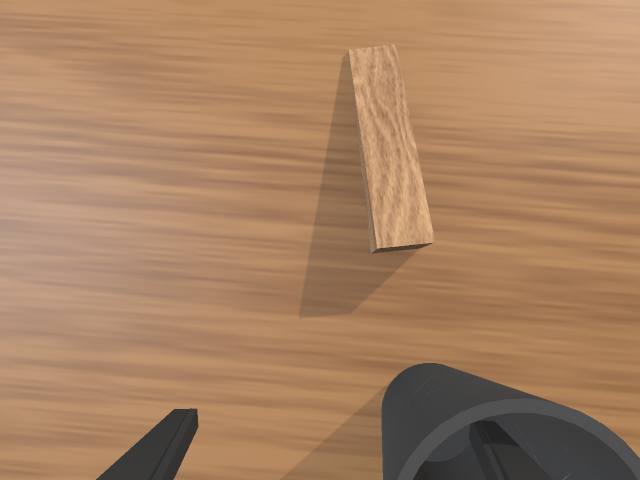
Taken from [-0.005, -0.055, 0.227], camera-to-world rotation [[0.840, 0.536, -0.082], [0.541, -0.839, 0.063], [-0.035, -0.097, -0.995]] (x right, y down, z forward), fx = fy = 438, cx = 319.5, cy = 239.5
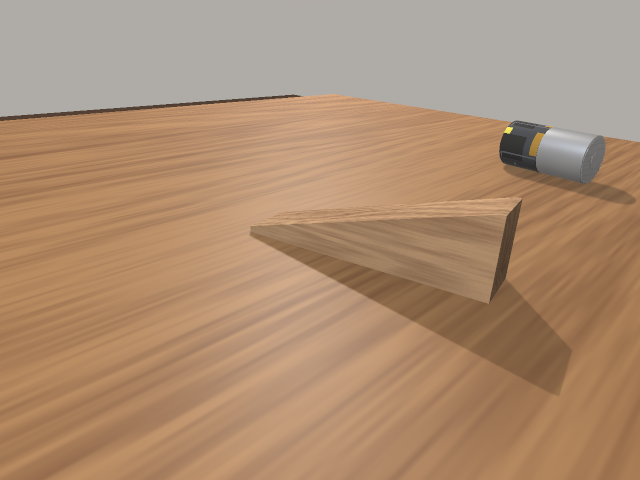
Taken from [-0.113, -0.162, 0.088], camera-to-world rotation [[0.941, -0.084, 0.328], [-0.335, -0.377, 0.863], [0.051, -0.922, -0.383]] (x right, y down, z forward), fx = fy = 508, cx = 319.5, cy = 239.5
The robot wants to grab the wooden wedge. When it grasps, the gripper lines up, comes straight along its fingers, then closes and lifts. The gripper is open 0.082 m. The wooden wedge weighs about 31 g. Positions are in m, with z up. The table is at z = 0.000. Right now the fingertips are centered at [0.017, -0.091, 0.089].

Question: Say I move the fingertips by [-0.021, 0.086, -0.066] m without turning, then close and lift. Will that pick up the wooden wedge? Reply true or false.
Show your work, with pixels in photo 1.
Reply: Open fingertips: [306, 191] and [482, 195]
Their height above the table: 0.023 m
Way in: clear.
The fingers overlap it by 0.007 m from their tips.
Width at the pads: 0.025 m
Once gripped, the pads press on it about 5° from head-on.
Weight: about 31 g
Center of mass: [389, 170]
The pads can hold that.
Answer: true

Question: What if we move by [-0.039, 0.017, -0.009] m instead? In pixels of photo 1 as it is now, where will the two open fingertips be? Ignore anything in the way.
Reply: [140, 300] and [385, 307]

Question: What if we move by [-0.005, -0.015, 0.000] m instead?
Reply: [158, 451] and [429, 463]
